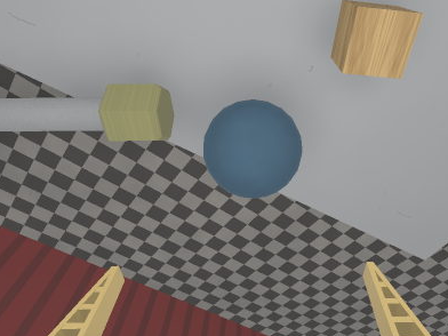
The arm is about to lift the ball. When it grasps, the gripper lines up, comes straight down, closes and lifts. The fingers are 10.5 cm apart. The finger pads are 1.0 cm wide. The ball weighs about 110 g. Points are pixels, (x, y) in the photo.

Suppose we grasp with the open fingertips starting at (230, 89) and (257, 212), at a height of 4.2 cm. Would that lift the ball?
Yes.
